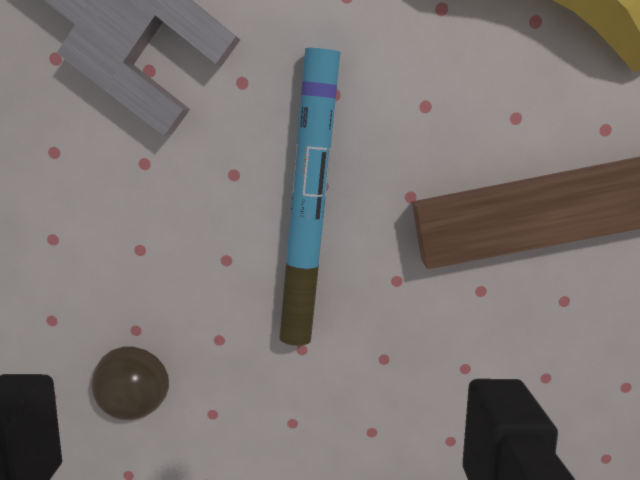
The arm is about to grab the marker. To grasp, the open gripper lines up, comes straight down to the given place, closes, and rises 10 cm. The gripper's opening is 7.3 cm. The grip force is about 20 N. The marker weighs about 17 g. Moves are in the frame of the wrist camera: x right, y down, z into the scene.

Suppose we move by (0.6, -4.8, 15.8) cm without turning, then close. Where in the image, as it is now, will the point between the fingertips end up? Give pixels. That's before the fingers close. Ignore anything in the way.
(309, 208)

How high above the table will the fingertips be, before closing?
1.6 cm

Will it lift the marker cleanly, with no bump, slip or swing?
No.
